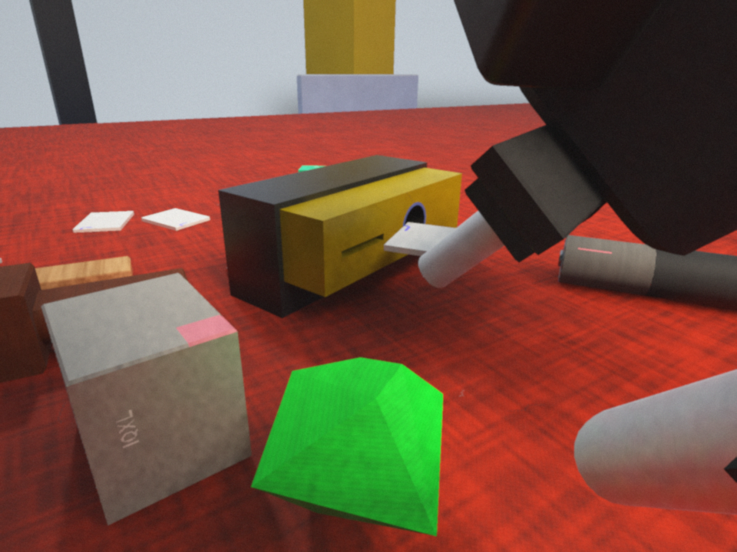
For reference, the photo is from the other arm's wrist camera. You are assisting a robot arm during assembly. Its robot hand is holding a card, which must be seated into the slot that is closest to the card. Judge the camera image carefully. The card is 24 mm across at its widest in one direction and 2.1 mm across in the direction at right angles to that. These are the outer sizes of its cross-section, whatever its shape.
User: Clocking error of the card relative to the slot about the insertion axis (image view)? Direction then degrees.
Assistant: CCW 3 deg
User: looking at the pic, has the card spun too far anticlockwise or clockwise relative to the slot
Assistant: anticlockwise
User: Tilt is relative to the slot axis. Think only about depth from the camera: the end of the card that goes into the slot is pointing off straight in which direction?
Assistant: Toward the camera
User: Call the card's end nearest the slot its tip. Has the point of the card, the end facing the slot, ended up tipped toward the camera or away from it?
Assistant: Toward the camera
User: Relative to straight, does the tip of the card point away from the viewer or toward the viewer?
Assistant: toward
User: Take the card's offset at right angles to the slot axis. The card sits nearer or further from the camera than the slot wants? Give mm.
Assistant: Further, 5.2 mm.
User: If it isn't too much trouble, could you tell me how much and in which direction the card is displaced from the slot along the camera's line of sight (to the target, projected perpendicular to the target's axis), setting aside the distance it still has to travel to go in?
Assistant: 5.2 mm away from the camera
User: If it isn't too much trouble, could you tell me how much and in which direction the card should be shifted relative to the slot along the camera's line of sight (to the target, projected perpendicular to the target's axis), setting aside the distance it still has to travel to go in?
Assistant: 5.2 mm toward the camera
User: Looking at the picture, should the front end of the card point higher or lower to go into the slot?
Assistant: higher
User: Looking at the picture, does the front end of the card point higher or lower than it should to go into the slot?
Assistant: lower
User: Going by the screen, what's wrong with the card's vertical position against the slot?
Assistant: It's high
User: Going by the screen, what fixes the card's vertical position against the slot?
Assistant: Bring it lower
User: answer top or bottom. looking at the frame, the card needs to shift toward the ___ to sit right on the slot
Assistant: bottom
